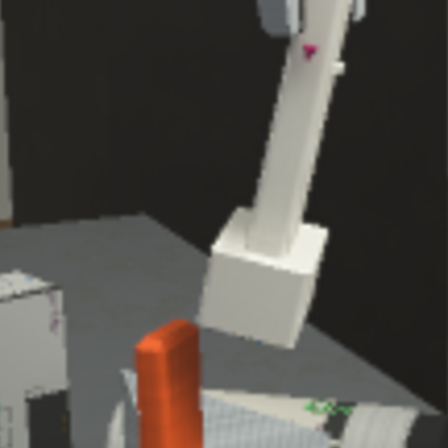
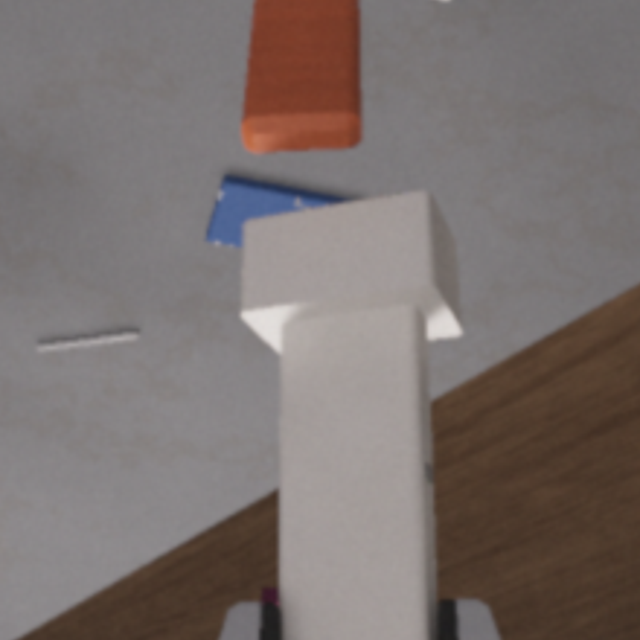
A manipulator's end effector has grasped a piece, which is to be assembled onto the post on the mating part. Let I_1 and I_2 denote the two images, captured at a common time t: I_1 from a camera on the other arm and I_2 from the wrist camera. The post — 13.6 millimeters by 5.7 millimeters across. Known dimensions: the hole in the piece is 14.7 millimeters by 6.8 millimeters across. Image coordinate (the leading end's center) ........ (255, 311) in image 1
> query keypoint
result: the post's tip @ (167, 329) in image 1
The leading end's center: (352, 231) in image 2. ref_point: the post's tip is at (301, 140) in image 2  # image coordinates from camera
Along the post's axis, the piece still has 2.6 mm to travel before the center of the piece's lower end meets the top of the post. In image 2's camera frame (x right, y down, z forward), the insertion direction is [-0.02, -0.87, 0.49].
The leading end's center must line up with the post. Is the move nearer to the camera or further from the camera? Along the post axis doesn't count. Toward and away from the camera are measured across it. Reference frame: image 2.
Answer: nearer
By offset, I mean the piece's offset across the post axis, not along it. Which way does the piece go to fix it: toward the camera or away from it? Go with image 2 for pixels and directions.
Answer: Toward the camera, 12 mm.
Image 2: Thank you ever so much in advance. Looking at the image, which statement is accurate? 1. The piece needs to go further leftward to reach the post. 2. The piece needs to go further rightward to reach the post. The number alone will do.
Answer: 1
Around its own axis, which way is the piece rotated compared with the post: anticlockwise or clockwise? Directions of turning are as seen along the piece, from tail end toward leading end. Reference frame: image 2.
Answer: anticlockwise
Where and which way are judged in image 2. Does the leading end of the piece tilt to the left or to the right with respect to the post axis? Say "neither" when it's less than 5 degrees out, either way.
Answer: neither
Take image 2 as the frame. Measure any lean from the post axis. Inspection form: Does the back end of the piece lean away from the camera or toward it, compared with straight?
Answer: The back end leans 15° away from the camera.
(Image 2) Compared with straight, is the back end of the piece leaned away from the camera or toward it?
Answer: Away from the camera
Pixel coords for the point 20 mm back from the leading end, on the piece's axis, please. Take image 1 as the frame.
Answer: (283, 189)
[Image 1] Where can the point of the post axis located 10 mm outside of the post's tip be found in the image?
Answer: (164, 266)
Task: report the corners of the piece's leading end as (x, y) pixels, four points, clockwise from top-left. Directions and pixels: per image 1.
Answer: (222, 276), (311, 299), (292, 351), (194, 325)
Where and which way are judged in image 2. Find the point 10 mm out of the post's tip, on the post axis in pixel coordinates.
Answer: (299, 203)
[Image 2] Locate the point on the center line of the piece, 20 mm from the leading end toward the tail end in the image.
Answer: (354, 388)
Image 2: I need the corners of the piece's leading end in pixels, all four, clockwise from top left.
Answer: (240, 219), (429, 187), (458, 245), (285, 271)
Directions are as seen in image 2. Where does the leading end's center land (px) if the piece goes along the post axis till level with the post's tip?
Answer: (352, 216)
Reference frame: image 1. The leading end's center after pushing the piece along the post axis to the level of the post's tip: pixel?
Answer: (256, 328)
